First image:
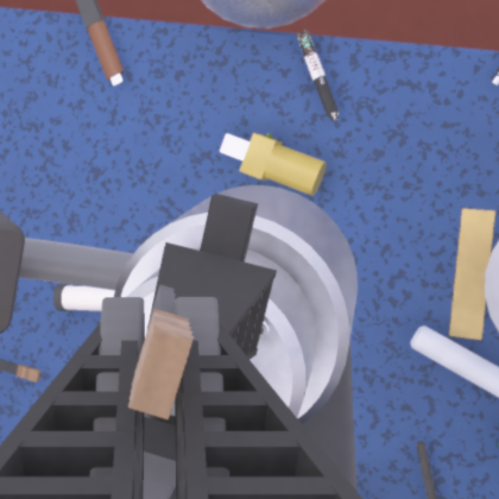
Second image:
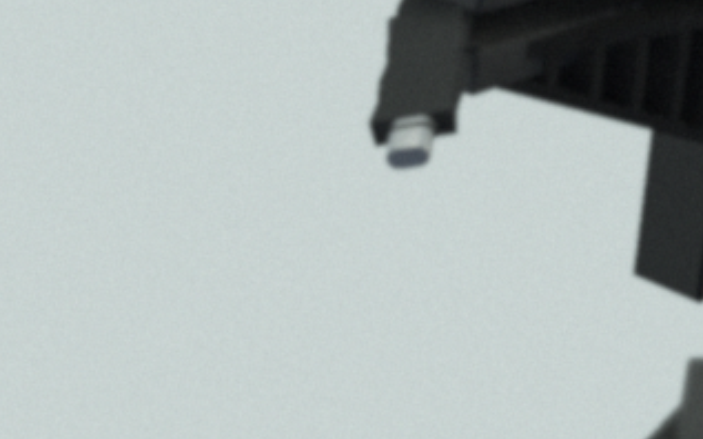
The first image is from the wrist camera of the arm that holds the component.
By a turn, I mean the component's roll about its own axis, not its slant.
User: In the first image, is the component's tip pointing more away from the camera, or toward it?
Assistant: Away

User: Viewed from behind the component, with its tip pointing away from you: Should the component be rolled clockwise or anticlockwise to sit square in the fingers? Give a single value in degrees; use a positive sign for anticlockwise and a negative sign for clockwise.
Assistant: 17

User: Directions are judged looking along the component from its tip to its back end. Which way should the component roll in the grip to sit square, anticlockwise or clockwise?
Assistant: Clockwise
